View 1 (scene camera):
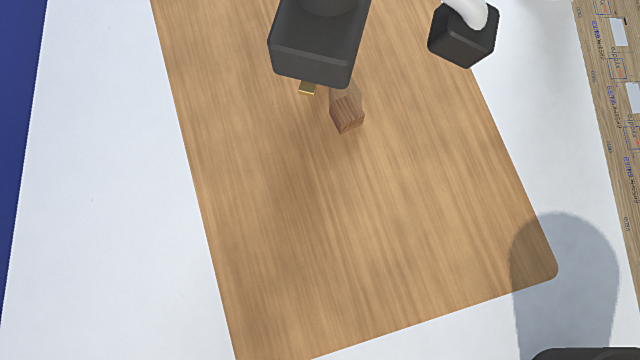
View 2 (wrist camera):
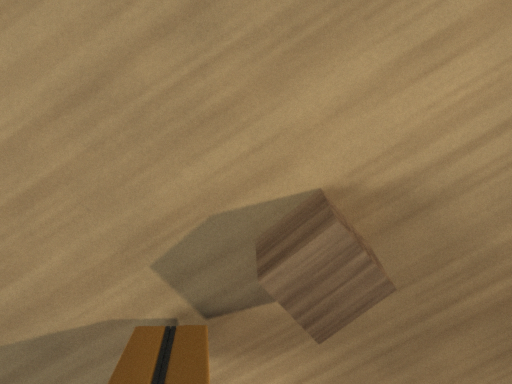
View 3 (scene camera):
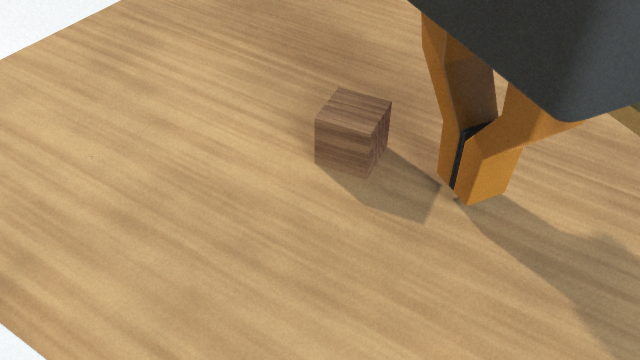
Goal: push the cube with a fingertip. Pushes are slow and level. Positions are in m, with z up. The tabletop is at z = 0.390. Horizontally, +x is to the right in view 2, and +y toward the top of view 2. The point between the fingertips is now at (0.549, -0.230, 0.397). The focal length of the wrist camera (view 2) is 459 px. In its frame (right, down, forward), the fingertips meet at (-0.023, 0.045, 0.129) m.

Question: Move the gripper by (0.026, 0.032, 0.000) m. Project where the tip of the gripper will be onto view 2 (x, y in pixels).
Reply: (267, 247)

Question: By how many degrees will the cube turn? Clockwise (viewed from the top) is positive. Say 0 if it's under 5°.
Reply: 41

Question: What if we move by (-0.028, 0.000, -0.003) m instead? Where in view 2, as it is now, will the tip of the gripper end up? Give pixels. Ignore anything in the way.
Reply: (76, 347)
